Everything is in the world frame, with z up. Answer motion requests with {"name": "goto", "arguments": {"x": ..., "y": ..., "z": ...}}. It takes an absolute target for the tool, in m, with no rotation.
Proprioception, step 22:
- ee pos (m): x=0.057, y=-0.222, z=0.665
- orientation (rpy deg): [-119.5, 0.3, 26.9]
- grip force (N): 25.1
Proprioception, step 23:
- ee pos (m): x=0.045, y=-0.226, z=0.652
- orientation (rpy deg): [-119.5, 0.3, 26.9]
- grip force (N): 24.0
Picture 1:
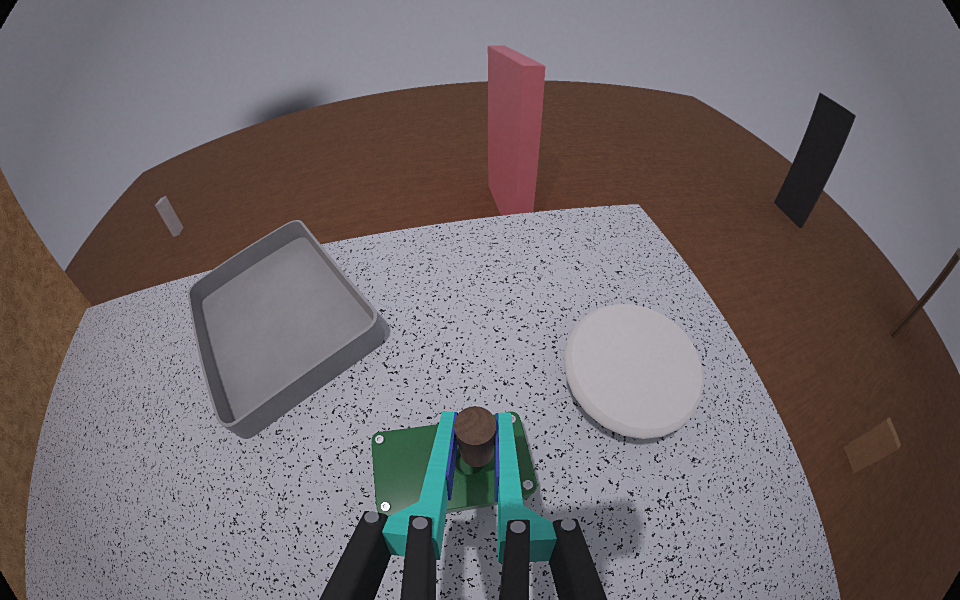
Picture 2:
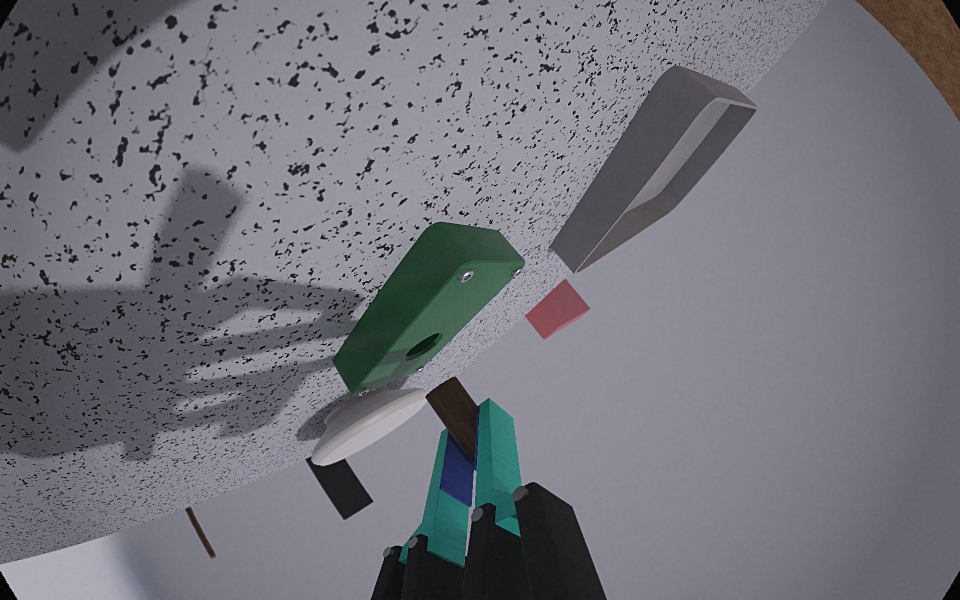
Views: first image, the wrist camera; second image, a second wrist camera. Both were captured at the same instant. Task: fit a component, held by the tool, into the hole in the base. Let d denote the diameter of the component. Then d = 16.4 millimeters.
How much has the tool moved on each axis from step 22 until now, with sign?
x=-0.012, y=-0.004, z=-0.013

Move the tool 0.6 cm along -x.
{"name": "goto", "arguments": {"x": 0.039, "y": -0.226, "z": 0.652}}
